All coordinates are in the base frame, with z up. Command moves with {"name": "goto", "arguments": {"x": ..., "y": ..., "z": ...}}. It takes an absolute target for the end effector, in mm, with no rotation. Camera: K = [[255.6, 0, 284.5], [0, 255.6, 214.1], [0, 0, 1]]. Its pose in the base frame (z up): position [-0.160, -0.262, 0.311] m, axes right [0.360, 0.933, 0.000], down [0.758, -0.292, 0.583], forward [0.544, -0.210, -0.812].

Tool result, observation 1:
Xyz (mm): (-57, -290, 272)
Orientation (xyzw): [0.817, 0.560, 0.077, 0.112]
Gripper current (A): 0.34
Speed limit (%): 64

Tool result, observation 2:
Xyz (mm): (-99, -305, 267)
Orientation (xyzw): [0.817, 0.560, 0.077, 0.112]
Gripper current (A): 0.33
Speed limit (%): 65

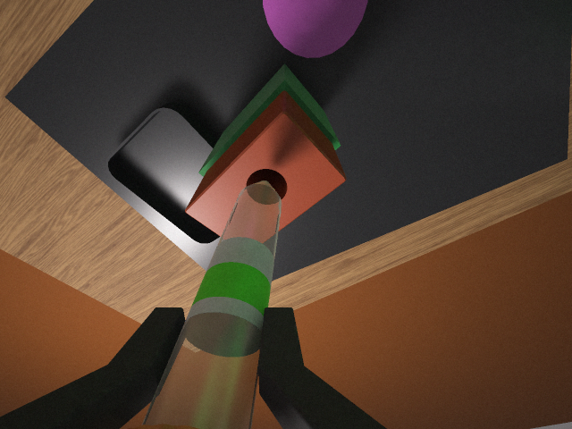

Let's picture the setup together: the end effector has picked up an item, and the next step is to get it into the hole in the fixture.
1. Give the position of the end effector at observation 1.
(-57, -290, 272)
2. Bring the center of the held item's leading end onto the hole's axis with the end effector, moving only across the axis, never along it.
{"name": "goto", "arguments": {"x": -92, "y": -307, "z": 267}}
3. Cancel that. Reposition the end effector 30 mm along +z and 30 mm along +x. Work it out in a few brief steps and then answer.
Now at (-99, -305, 267)
Move by (30, 0, 30)
x: -99 + 30 = -69
y: -305 + 0 = -305
z: 267 + 30 = 297
=> {"name": "goto", "arguments": {"x": -69, "y": -305, "z": 297}}
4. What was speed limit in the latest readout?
65%
